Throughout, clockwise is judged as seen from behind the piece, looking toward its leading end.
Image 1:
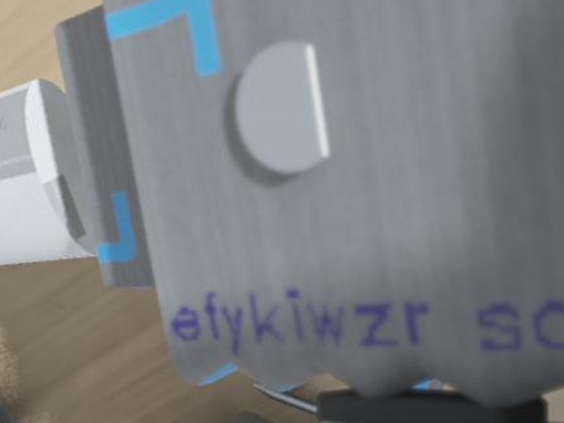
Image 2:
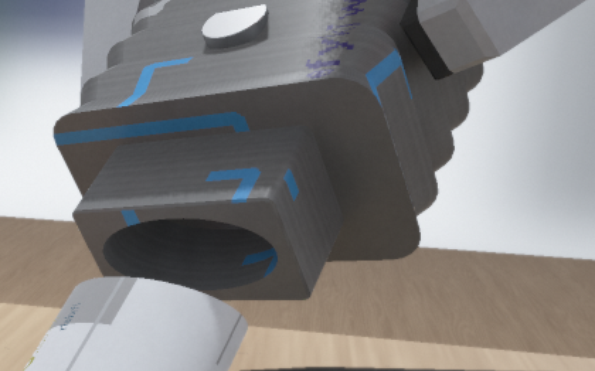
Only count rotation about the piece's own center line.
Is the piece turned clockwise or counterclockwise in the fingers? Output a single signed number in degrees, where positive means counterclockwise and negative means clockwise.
15
